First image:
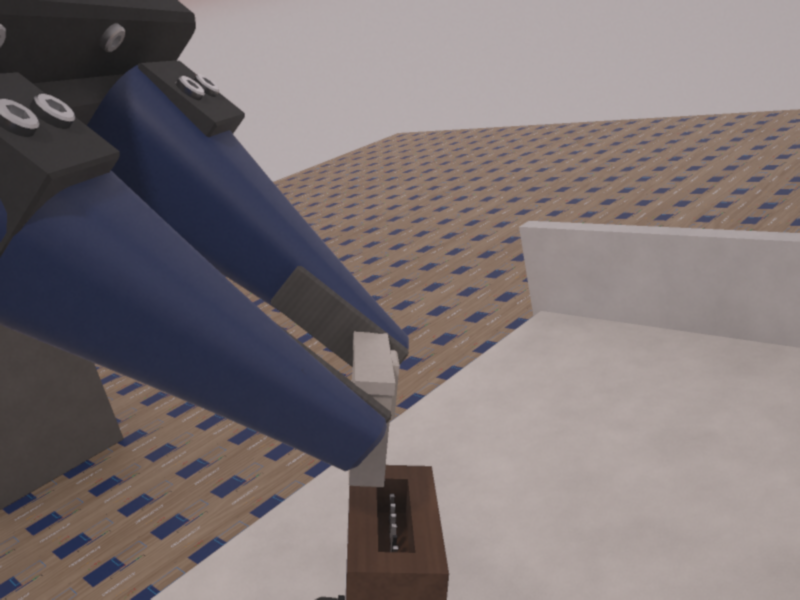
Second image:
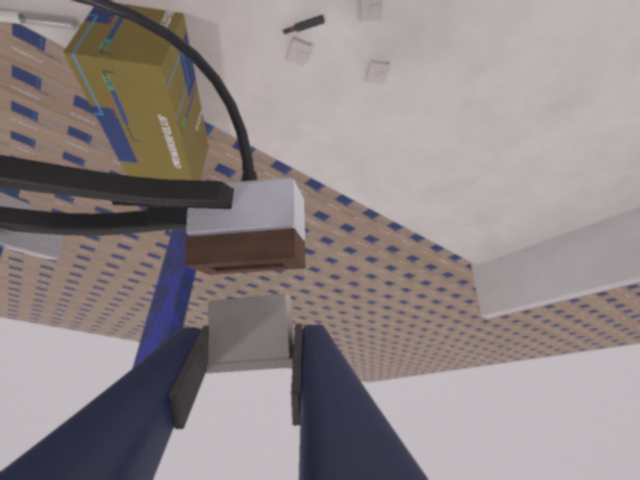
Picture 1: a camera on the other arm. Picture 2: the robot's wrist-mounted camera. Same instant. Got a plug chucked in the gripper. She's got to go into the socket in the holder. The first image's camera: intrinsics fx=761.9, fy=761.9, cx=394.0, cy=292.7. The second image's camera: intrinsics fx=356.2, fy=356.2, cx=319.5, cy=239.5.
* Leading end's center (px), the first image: [364, 455]
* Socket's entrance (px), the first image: [394, 512]
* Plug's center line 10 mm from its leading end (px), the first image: [369, 401]
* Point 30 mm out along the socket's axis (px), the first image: [404, 350]
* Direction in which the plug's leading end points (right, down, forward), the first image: [-0.09, 0.96, 0.27]
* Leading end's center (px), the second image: [249, 297]
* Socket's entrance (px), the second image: [248, 267]
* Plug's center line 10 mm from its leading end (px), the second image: [251, 336]
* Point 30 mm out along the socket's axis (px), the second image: [246, 377]
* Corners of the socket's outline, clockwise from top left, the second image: [208, 267], [281, 262], [286, 266], [217, 271]
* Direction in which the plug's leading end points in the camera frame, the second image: [-0.08, -0.97, 0.24]
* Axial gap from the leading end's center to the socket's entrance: 9.5 mm
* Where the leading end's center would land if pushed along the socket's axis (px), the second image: [250, 262]
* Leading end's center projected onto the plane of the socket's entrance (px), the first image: [362, 503]
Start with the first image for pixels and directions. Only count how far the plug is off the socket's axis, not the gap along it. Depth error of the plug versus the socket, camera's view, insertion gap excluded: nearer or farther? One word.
farther
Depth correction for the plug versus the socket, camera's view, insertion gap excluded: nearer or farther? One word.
nearer
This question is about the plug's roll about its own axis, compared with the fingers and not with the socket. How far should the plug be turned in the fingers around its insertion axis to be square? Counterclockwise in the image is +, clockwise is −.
-10°
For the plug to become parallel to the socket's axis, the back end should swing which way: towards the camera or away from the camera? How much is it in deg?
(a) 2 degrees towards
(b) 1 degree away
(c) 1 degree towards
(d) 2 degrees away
a
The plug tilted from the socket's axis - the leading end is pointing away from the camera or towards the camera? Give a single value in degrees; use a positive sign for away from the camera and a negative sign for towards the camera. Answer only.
-2
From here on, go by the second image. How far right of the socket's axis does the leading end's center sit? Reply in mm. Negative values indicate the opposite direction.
0.5
